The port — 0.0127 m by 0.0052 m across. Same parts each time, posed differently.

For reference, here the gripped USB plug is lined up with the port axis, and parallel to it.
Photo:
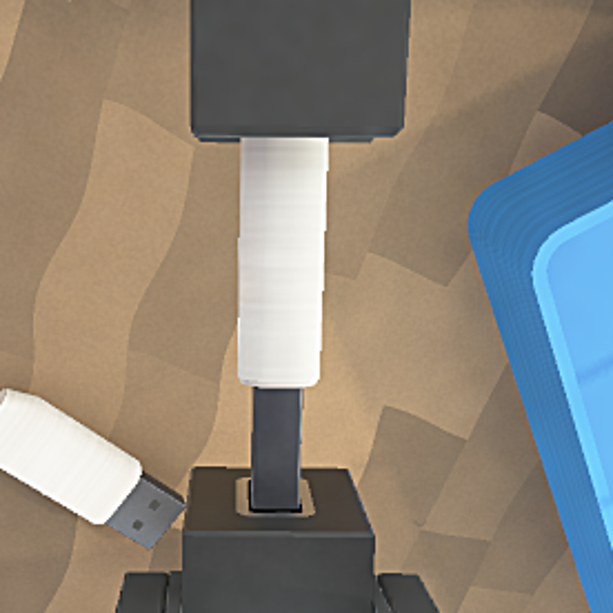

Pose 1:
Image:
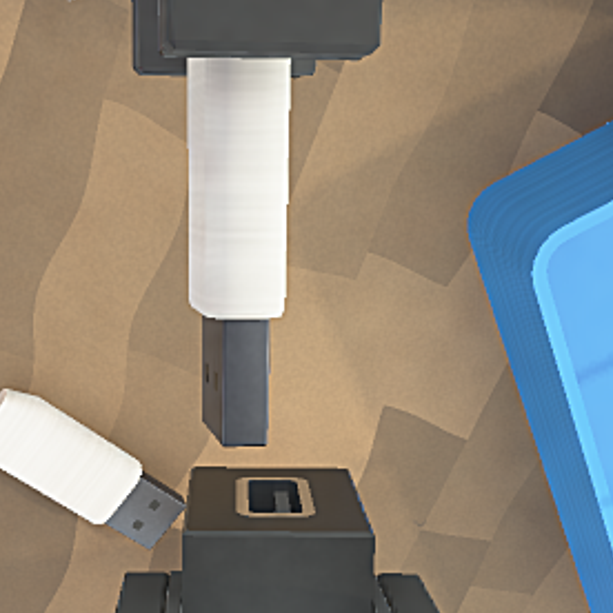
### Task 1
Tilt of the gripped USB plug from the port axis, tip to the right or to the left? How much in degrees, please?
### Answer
0°

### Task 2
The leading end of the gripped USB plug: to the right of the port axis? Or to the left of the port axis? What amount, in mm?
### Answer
4.1 mm left

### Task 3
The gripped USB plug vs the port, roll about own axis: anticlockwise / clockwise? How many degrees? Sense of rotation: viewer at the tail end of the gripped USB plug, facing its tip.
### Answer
11° anticlockwise
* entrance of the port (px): (273, 496)
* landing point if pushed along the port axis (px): (232, 495)

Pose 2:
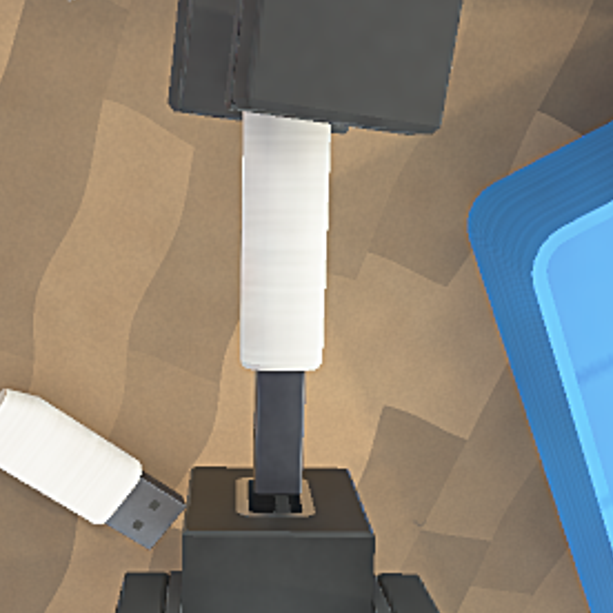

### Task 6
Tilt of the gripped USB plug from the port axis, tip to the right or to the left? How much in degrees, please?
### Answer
0°

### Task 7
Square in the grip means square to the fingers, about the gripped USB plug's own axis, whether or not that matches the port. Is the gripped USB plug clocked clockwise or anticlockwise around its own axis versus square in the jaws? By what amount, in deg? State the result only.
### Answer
17° clockwise

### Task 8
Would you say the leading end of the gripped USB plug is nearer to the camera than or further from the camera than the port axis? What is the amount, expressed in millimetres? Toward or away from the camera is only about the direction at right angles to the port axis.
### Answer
0.1 mm further

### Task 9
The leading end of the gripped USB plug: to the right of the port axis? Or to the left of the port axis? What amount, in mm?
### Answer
0.2 mm right

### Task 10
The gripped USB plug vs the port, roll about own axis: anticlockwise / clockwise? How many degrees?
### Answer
0°
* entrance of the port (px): (273, 496)
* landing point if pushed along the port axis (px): (275, 496)

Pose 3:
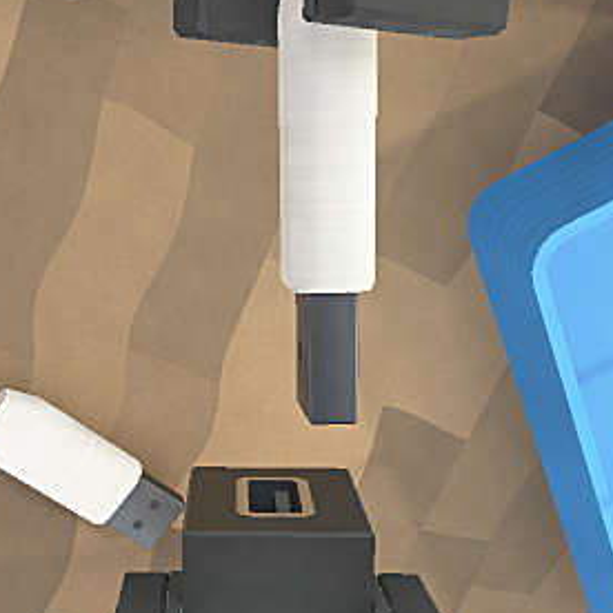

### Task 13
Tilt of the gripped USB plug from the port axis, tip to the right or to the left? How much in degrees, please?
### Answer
2° right

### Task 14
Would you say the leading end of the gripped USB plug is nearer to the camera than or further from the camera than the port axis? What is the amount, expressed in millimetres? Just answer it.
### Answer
0.7 mm nearer

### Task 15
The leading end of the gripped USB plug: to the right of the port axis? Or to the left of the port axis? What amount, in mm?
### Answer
4.9 mm right

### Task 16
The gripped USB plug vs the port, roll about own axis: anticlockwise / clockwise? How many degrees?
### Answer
3° anticlockwise
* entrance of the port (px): (273, 496)
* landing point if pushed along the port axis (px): (322, 499)

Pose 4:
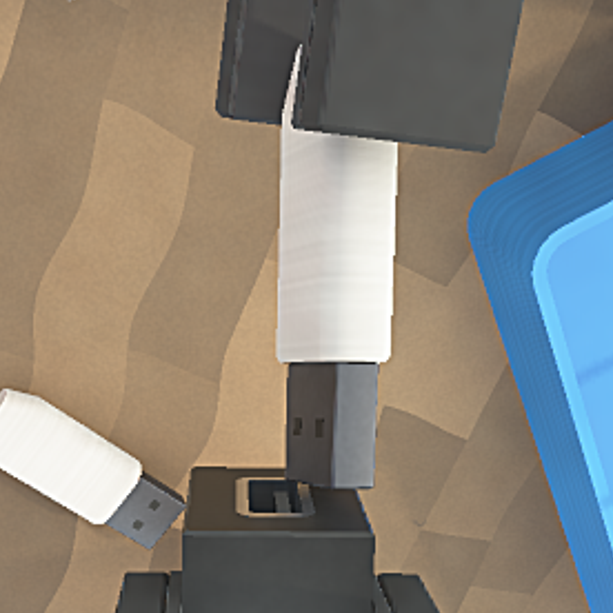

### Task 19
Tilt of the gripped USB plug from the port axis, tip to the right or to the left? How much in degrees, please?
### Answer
0°

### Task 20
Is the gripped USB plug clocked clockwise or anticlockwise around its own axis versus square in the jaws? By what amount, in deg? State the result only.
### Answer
0°

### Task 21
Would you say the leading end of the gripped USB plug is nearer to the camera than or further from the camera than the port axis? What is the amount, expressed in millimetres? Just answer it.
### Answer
0.2 mm nearer

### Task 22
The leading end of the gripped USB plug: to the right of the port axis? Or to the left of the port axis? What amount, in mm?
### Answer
5.3 mm right

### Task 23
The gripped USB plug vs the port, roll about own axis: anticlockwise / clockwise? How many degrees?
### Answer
20° anticlockwise
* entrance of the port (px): (273, 496)
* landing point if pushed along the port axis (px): (326, 498)
